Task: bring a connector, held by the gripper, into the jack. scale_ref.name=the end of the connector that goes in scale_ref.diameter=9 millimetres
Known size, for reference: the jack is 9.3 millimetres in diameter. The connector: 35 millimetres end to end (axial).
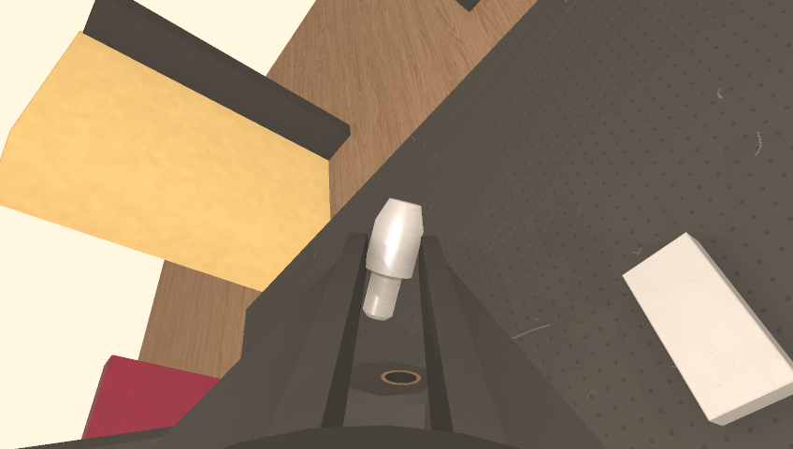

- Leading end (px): (376, 316)
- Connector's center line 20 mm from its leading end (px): (392, 251)
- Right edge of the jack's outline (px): (416, 377)
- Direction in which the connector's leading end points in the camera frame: [-0.24, 0.97, 0.09]
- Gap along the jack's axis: 16.9 mm
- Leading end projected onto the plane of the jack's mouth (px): (374, 372)
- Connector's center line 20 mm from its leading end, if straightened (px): (378, 248)

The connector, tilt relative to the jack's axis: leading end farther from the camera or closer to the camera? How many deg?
2° farther

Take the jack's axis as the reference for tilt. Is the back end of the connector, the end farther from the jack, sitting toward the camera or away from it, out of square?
Toward the camera

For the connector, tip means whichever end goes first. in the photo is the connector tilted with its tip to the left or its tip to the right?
left

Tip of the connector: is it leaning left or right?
Left.

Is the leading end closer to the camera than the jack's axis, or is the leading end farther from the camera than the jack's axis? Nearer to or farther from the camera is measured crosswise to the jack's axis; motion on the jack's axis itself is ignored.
Farther

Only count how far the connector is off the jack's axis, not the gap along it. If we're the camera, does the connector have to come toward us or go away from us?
toward us
